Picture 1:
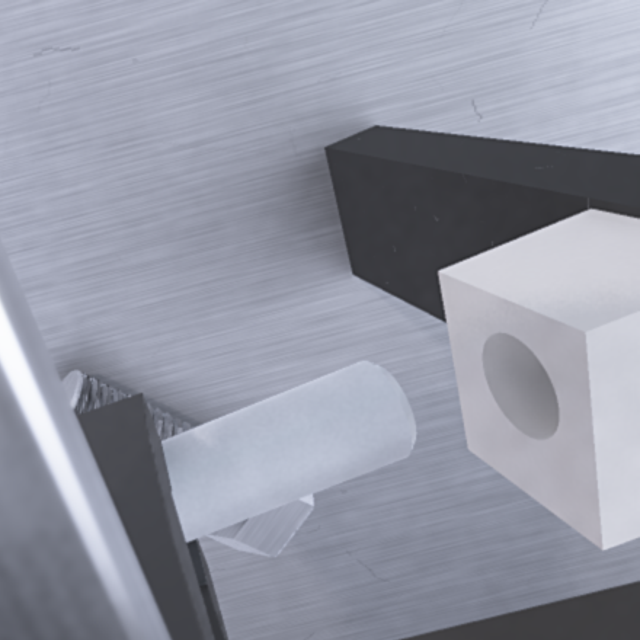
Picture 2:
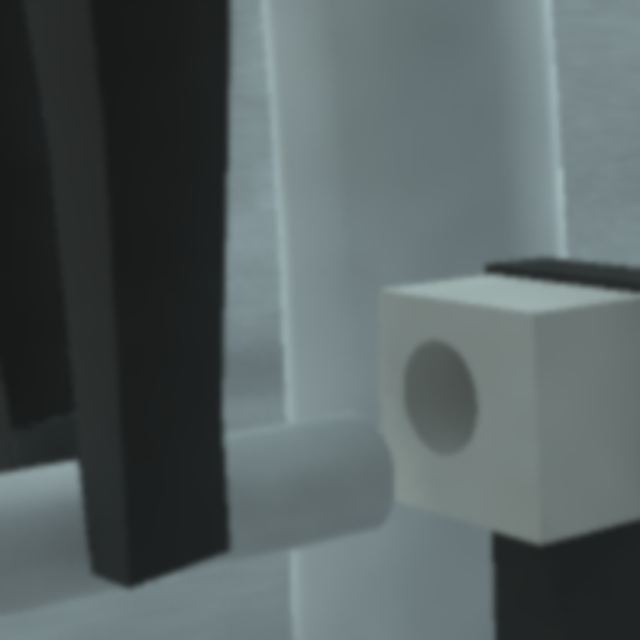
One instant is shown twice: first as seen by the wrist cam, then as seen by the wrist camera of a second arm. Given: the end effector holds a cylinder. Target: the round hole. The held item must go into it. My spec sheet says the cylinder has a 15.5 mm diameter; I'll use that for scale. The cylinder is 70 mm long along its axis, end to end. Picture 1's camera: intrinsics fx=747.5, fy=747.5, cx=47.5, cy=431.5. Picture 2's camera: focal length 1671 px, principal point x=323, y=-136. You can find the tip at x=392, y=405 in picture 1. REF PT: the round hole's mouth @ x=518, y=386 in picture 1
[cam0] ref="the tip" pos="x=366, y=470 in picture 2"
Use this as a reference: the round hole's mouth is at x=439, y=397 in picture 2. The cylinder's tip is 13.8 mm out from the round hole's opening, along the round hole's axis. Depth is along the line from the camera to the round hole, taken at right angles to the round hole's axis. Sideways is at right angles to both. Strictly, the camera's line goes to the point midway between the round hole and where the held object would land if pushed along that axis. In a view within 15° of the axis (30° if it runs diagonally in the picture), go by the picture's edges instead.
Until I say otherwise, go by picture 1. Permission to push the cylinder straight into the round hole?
No. Shift the cylinder 3.9 mm toward the bottom of the picture and 6.6 mm nearer to the camera. Then guide it straight in.

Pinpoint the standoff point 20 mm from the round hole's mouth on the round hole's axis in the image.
x=377, y=441

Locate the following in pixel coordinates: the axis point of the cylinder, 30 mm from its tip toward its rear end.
x=201, y=480

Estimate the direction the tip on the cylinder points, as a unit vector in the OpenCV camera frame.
[0.92, -0.38, -0.09]

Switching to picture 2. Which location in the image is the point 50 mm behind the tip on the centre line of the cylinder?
x=35, y=538

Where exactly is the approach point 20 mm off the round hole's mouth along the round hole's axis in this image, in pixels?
x=327, y=417

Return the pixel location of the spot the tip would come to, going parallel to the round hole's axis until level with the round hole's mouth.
x=442, y=454

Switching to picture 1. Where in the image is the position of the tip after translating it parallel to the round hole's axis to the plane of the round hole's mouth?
x=484, y=369
